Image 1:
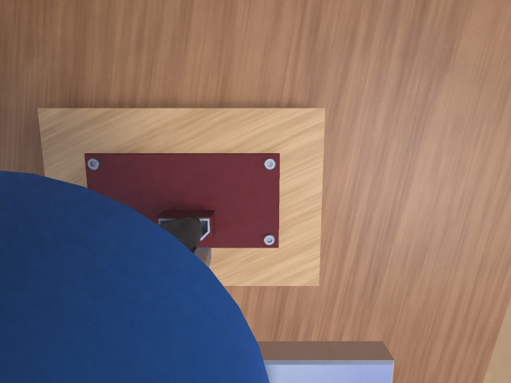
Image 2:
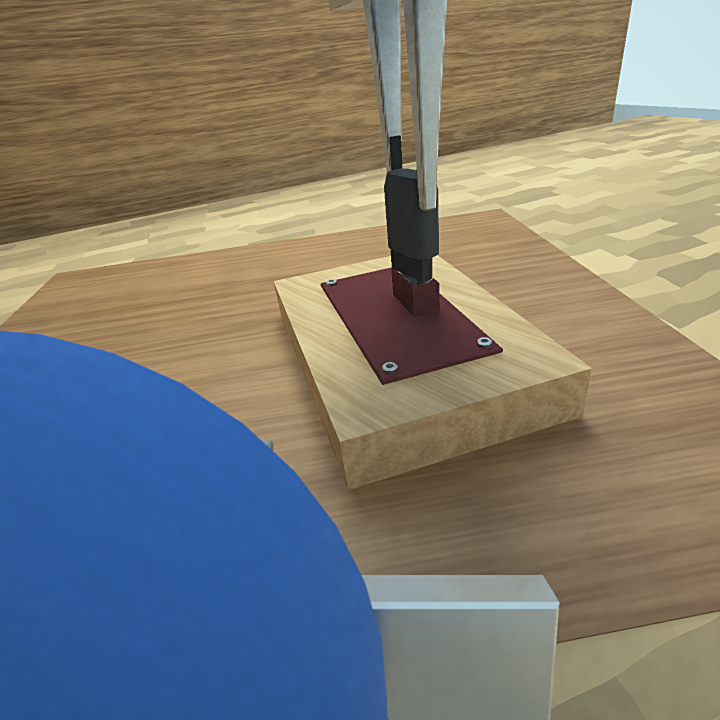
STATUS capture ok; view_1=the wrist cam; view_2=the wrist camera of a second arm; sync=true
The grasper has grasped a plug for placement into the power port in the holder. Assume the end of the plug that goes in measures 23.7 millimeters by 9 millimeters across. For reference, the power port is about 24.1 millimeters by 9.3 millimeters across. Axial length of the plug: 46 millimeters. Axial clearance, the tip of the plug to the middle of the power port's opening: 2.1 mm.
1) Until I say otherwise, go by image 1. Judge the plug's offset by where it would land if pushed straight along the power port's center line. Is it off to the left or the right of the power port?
left
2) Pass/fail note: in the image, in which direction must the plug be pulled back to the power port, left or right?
Right
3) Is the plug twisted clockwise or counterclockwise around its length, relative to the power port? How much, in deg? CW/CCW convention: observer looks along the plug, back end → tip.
16° counterclockwise
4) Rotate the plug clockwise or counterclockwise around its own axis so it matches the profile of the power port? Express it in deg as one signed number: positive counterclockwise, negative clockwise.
-16
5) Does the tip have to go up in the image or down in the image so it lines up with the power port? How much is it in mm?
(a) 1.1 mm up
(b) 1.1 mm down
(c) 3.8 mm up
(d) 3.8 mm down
b
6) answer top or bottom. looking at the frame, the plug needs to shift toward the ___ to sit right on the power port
bottom
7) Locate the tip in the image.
(178, 228)
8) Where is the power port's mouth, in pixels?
(184, 229)
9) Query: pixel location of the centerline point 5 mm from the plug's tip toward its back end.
(175, 231)
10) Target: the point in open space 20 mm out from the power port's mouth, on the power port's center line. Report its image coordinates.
(175, 241)
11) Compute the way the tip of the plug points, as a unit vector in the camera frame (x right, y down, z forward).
[0.00, -0.17, 0.99]
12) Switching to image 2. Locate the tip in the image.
(414, 272)
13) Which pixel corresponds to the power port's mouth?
(414, 274)
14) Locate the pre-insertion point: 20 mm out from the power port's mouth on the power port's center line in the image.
(412, 234)
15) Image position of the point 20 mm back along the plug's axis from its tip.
(412, 232)
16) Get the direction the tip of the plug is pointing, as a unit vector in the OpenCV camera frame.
[0.10, 0.83, 0.54]
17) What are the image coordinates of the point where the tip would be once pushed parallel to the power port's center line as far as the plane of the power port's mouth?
(414, 276)
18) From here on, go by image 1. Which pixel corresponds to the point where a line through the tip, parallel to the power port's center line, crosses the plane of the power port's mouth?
(179, 227)
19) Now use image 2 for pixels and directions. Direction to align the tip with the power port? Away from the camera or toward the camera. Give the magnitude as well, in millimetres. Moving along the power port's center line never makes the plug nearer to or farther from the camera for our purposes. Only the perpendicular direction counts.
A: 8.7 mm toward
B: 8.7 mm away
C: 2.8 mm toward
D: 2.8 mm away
D
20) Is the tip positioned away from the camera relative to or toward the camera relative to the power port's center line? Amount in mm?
2.8 mm toward
